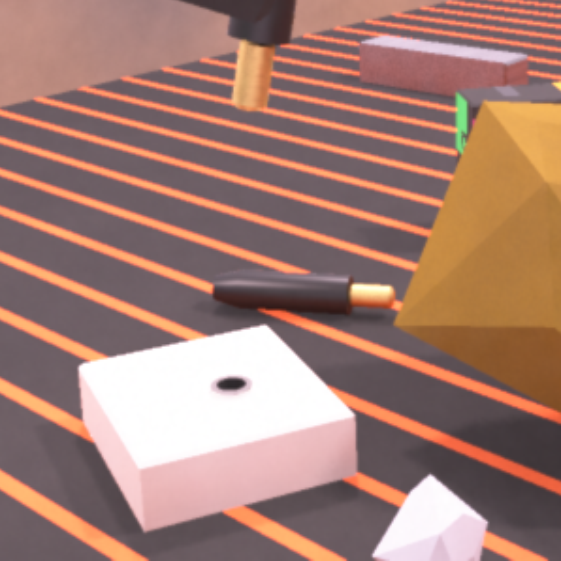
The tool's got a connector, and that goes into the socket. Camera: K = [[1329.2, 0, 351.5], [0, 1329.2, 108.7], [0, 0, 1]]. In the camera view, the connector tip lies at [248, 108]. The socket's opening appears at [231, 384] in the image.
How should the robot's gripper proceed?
Tilt the connector's tail end 11° left and 4° towards the camera, pivoting on its leading end. Move the connector 0.6 cm left and 4.2 cm away from the camera. Then guide it straight in.

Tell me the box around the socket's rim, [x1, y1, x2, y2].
[216, 377, 246, 391]

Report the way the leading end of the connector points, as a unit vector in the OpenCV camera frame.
[-0.15, 0.97, 0.17]

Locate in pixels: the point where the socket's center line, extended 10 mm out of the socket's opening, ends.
[228, 337]

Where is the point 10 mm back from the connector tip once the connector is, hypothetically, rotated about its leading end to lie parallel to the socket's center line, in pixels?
[245, 45]

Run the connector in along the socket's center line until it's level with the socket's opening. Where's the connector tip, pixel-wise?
[268, 495]
